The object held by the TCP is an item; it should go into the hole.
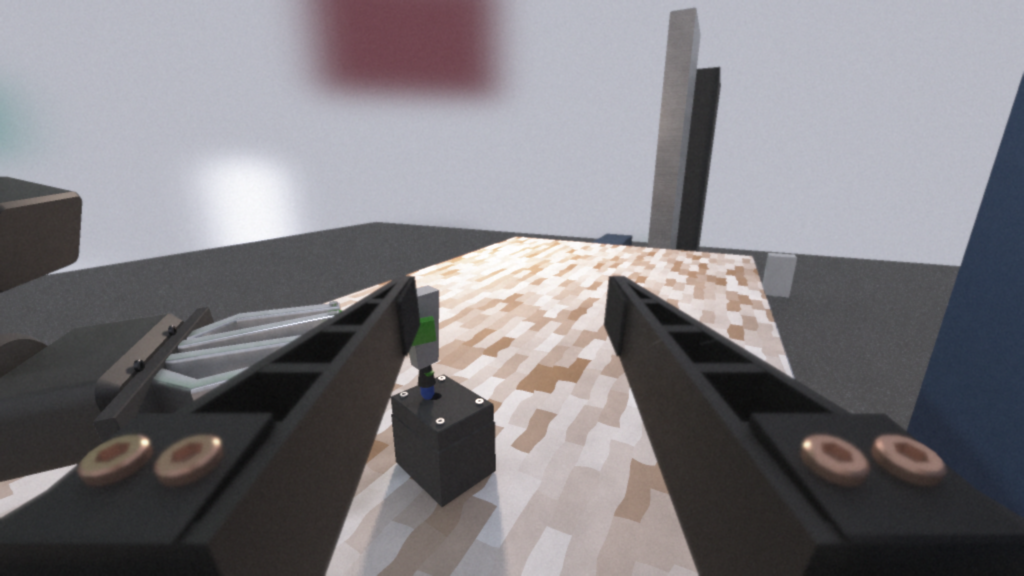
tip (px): (428, 397)
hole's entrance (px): (434, 396)
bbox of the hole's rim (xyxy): [427, 392, 441, 400]
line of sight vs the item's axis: 55°
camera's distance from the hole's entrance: 24.2 cm
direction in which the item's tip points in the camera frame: [0.00, 0.94, 0.35]
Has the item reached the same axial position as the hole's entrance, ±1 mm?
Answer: yes
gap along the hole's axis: 0.3 mm
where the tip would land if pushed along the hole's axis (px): (428, 397)
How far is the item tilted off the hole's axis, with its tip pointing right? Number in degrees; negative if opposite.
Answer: 1
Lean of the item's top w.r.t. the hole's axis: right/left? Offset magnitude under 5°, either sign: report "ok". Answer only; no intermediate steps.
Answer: ok
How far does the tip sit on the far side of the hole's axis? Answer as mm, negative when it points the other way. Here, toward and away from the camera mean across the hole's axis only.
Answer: -0.4
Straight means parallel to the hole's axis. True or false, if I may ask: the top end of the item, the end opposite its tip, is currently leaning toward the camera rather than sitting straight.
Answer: True
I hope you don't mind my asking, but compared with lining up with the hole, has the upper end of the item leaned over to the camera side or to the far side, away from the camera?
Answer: Camera side
